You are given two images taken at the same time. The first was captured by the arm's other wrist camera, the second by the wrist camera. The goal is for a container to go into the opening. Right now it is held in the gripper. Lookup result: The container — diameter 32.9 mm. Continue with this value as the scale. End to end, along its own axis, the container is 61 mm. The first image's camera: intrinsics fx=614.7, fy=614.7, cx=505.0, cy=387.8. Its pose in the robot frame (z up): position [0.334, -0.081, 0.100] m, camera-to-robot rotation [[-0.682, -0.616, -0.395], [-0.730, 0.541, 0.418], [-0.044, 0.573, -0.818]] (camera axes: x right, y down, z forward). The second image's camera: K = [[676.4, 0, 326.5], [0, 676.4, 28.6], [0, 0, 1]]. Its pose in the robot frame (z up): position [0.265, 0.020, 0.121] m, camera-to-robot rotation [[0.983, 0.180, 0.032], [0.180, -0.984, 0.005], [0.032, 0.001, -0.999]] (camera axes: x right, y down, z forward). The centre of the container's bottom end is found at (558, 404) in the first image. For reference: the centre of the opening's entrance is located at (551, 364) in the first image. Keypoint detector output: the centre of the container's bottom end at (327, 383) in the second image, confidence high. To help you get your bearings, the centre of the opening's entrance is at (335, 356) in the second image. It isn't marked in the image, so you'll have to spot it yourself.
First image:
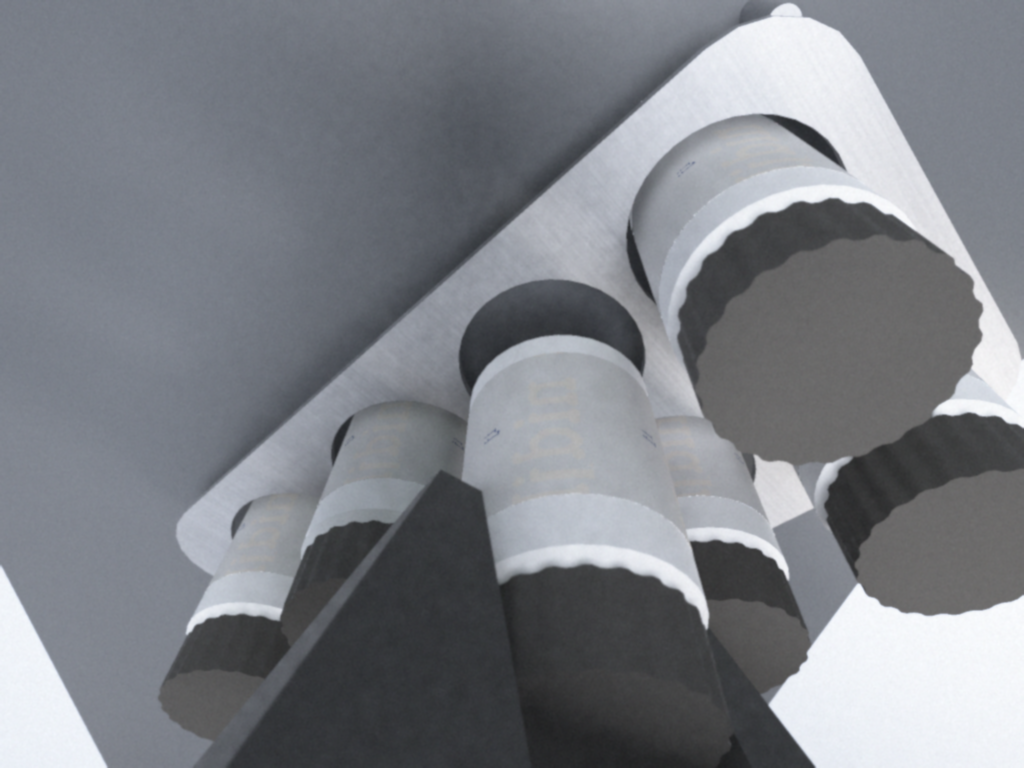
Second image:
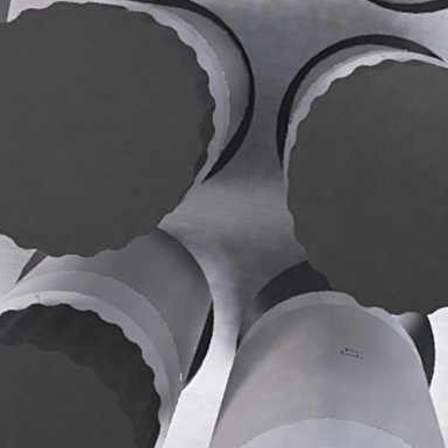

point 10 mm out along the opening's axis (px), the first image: (552, 393)
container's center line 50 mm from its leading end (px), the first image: (578, 652)
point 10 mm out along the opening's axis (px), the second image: (338, 384)
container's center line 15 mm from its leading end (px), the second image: (327, 436)
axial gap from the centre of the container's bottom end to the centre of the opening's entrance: 11.0 mm
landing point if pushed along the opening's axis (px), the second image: (325, 352)
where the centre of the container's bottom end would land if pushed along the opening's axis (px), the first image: (556, 372)
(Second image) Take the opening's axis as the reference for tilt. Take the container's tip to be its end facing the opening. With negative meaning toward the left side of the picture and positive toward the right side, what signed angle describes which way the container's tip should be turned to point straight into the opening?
-2°
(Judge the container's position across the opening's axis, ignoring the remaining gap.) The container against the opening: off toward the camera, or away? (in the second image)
toward the camera
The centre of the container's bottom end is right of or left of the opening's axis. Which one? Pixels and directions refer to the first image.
right
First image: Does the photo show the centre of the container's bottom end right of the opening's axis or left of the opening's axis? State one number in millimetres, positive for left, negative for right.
-1.0
